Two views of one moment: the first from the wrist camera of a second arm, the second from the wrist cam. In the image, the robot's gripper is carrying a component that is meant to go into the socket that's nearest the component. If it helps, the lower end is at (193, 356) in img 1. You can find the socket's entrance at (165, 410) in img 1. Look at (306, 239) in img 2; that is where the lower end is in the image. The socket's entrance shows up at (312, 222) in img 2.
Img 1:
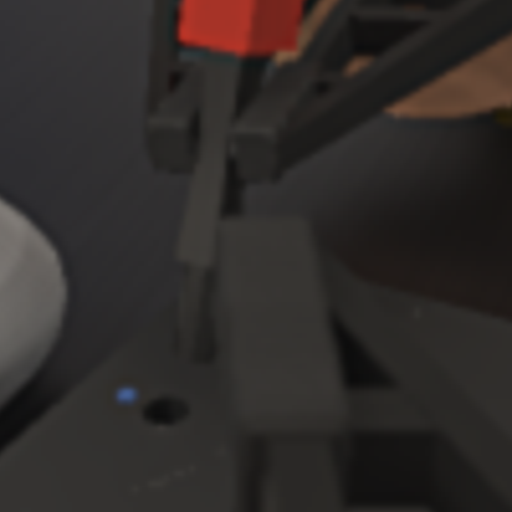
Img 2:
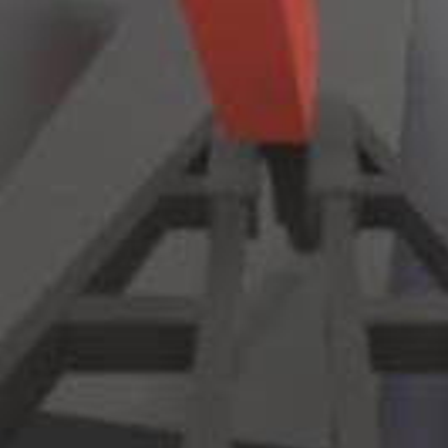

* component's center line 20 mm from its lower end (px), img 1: (217, 190)
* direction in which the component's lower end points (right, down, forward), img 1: [-0.14, 0.99, 0.06]
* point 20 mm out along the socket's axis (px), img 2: (308, 113)
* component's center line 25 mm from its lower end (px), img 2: (285, 147)
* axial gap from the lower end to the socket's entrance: 3.3 mm
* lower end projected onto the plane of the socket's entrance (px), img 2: (306, 256)
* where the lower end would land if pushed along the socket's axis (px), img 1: (195, 379)
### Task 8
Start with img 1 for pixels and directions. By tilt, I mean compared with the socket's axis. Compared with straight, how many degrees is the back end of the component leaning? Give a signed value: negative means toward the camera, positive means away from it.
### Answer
+17°
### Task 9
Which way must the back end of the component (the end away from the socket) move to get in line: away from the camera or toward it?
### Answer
Toward it
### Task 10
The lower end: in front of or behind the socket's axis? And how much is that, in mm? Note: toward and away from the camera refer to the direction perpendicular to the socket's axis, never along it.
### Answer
5.6 mm behind
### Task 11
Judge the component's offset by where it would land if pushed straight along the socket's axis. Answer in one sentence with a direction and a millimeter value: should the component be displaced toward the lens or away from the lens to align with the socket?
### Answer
It should be displaced 5.6 mm toward the lens.
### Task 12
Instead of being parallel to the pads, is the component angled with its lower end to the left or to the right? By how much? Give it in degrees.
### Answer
7° left
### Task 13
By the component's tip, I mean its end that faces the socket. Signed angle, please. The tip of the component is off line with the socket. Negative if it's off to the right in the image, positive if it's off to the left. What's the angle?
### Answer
13°
